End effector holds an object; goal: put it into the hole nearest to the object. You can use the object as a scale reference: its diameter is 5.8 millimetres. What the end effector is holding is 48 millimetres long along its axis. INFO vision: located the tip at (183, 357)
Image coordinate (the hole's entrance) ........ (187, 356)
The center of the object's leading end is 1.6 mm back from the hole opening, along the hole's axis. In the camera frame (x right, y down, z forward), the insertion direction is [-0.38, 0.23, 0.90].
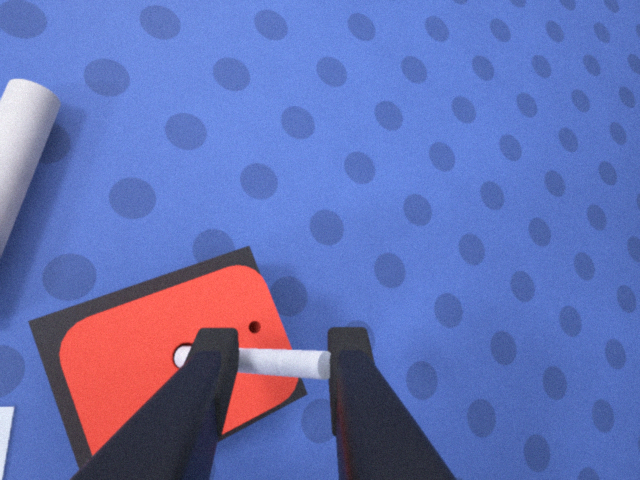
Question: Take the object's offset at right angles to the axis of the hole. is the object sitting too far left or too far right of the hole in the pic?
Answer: too far left

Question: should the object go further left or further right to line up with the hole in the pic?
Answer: further right

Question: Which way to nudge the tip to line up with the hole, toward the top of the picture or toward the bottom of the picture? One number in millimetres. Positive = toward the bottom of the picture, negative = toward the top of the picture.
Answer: -0.2

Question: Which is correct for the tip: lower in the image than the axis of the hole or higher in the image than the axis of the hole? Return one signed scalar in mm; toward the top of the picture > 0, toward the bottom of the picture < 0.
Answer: -0.2

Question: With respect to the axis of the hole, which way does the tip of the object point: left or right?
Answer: left

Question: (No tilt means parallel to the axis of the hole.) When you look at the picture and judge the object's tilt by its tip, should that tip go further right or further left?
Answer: The tip should go further right.

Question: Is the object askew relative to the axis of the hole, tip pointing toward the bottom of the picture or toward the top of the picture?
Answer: up

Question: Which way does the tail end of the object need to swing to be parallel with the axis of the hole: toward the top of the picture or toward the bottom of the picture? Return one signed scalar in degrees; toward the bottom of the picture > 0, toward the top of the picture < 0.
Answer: -2
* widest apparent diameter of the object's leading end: 22 px
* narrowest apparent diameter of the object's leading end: 17 px
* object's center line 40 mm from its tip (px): (295, 363)
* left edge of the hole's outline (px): (172, 356)
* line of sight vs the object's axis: 36°
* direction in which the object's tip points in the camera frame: [-0.80, 0.12, 0.59]
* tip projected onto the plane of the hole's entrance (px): (183, 357)
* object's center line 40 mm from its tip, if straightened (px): (204, 358)
